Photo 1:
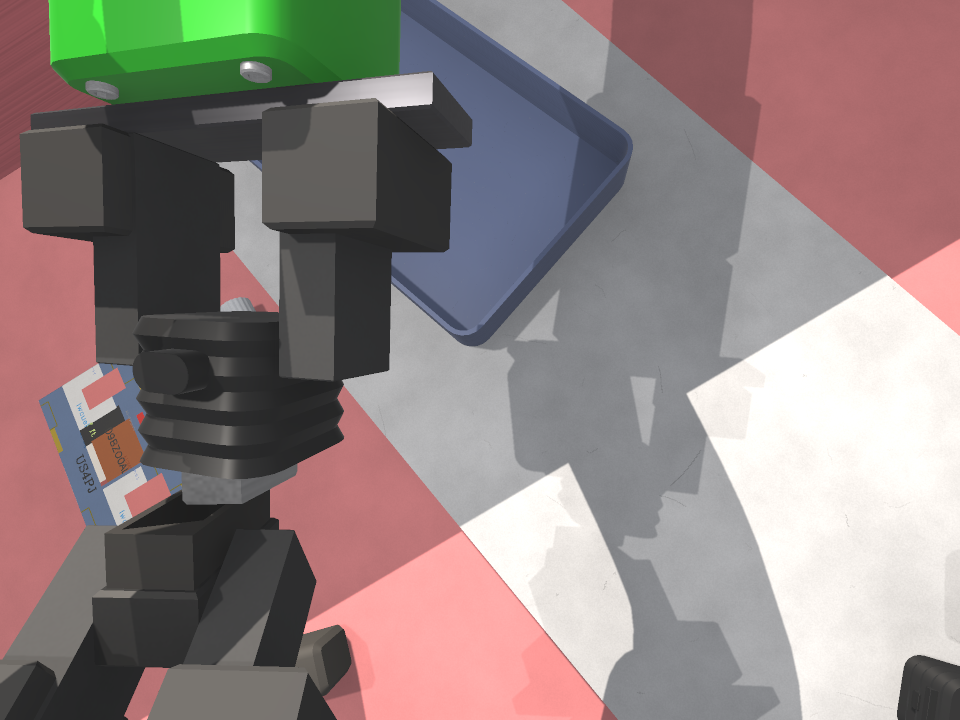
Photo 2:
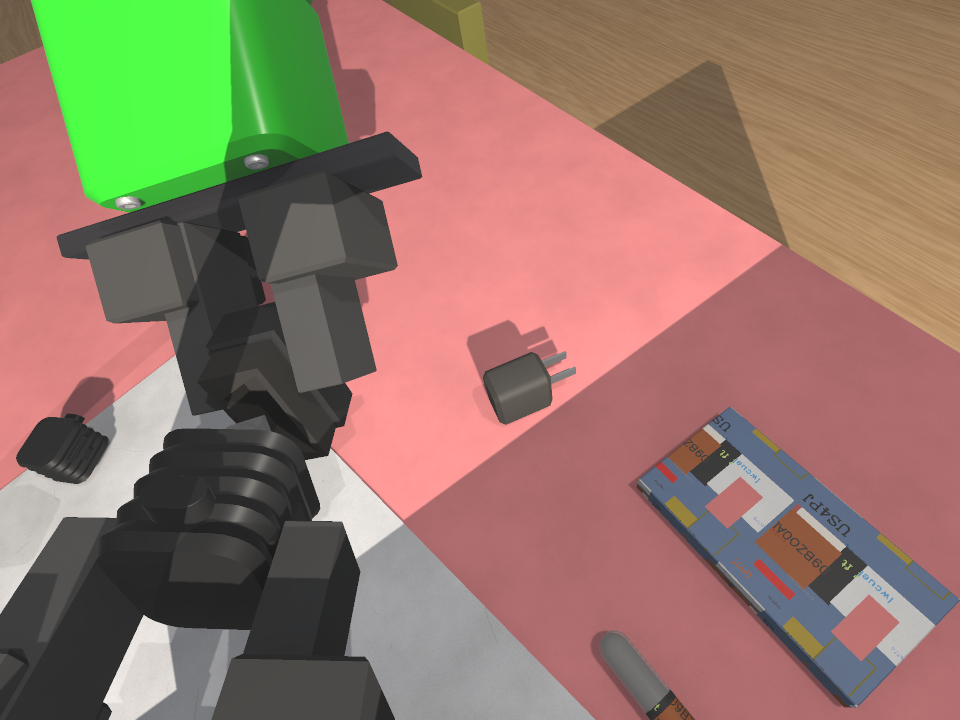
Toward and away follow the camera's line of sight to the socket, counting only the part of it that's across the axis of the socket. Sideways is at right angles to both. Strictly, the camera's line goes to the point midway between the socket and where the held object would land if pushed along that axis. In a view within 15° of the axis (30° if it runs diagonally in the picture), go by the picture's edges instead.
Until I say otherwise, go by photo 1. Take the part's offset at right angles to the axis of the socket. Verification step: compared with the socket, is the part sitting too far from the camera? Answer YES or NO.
YES
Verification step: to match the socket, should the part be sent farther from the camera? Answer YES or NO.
NO
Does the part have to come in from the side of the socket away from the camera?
Yes
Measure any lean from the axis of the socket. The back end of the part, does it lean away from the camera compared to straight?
No
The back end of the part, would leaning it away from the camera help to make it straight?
Yes
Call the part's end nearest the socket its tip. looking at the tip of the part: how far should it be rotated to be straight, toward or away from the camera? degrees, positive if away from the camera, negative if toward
-3°
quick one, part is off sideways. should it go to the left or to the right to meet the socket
to the left
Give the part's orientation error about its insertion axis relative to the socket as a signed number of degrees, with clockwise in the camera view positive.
16°
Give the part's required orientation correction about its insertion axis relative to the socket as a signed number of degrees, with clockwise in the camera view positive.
-16°
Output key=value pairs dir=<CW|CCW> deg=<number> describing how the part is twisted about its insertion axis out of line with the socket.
dir=CW deg=16
